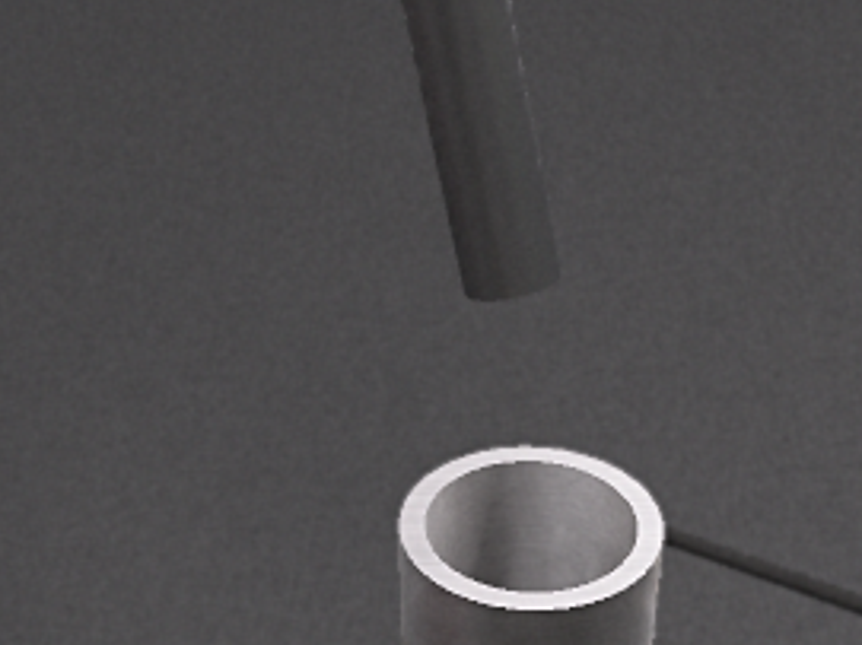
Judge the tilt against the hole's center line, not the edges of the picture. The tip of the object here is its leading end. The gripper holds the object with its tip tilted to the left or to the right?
The tip is tilted to the right.
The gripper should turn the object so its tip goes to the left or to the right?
So the tip goes to the left.
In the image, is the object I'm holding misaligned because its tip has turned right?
Yes
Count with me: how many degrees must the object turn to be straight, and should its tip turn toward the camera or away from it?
13 degrees, away from the camera.
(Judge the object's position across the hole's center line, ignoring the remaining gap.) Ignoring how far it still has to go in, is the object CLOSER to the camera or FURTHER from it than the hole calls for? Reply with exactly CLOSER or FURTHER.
FURTHER
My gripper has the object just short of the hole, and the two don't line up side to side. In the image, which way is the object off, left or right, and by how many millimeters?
Left, 2 mm
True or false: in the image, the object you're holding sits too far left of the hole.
True
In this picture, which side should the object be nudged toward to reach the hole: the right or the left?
It should be nudged toward the right.
